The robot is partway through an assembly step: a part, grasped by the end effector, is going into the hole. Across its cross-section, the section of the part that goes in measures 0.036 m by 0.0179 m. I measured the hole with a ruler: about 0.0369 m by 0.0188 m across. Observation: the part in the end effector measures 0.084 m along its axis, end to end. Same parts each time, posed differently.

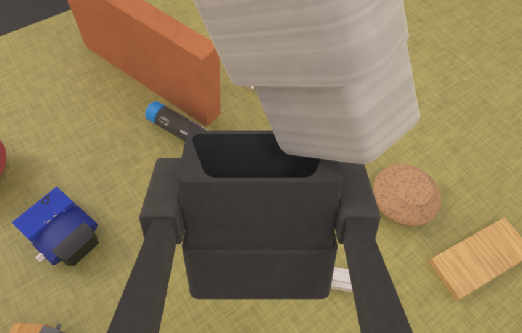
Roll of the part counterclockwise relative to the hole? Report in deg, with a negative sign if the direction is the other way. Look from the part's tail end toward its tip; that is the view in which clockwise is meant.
-35

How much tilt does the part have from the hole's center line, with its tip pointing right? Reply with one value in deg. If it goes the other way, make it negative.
21

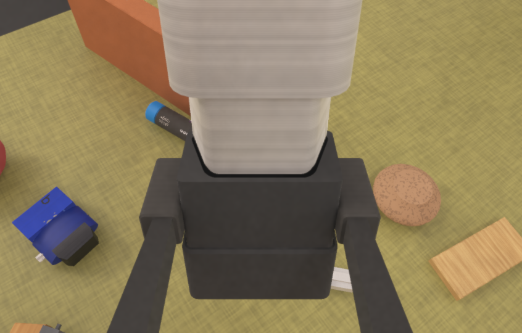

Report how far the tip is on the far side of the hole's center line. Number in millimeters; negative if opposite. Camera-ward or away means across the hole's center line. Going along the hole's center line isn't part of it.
0

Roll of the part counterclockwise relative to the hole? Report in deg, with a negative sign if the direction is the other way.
0

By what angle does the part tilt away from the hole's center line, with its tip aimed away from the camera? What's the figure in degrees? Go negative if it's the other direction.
0

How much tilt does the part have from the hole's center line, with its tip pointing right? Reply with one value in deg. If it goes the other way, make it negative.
0

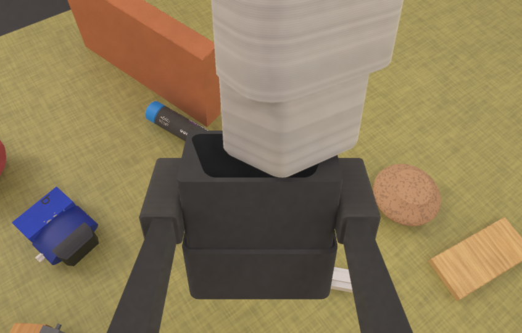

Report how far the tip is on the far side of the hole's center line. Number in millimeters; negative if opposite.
2

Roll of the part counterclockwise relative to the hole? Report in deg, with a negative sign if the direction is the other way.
34

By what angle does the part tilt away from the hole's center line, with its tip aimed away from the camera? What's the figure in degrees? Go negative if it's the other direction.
0

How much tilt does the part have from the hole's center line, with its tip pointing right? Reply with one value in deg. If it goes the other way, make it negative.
0
